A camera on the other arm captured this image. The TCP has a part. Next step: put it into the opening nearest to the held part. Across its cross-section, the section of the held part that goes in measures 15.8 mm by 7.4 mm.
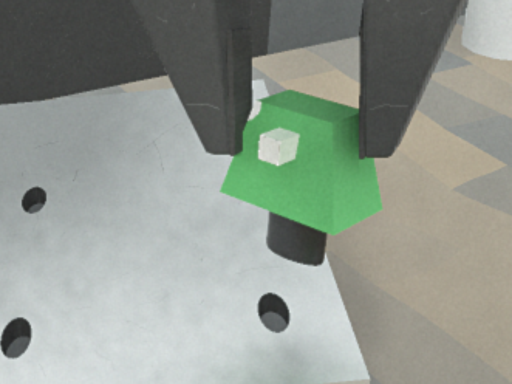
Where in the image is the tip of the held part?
[294, 254]

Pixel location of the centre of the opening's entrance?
[273, 312]

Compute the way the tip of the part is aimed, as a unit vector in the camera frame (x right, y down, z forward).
[-0.04, 0.90, 0.44]

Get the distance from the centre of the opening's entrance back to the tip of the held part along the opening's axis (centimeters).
1.65

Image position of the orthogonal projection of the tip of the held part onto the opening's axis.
[272, 255]

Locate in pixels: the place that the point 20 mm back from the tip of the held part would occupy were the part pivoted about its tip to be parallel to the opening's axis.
[293, 179]

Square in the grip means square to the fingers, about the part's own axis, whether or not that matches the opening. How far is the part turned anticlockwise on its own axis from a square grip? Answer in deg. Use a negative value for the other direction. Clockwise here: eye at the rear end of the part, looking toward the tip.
-24

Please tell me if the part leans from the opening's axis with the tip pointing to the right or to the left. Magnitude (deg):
6 deg left

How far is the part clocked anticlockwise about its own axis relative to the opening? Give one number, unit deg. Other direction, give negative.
+44

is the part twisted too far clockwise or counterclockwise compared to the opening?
counterclockwise

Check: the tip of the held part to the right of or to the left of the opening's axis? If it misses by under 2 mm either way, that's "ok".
Right

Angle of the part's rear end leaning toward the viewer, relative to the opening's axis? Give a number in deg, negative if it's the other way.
-7

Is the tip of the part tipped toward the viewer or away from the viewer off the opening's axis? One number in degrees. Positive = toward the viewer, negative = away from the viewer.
+7
